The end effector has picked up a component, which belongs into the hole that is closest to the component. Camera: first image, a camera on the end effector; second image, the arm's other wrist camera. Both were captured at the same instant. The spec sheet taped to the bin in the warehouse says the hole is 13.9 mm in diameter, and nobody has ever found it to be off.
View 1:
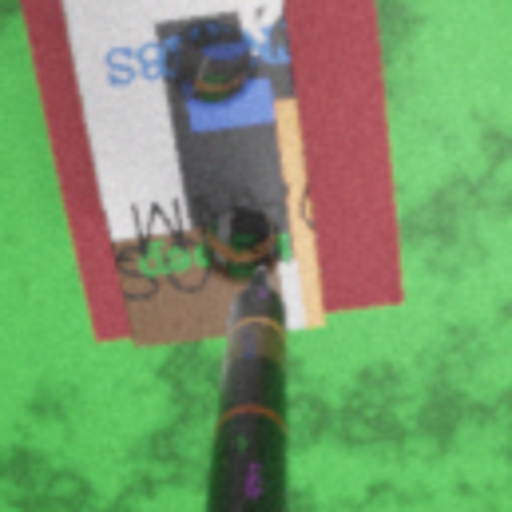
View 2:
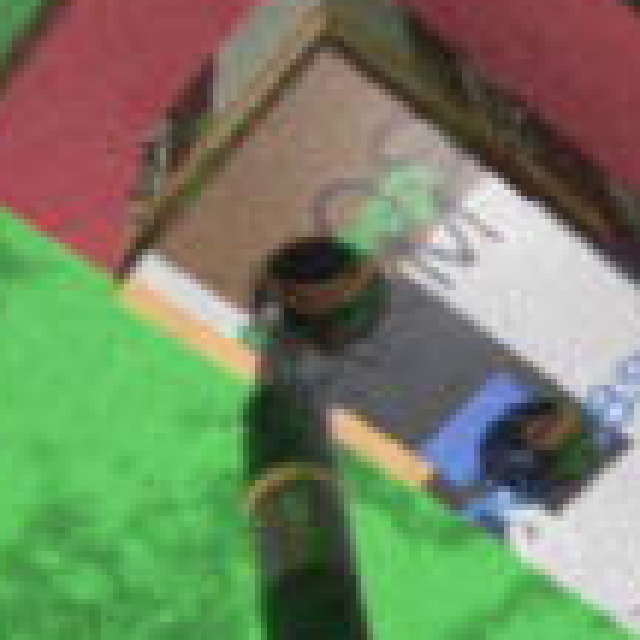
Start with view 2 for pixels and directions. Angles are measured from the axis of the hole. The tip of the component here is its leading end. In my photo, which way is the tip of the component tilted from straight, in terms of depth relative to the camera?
Toward the camera
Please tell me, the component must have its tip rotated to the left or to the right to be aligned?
To the right.
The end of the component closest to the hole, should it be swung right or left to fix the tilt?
It should be swung right.
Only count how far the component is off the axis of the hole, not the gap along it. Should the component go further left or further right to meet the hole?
right
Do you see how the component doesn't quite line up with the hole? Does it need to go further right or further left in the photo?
It needs to go further right.
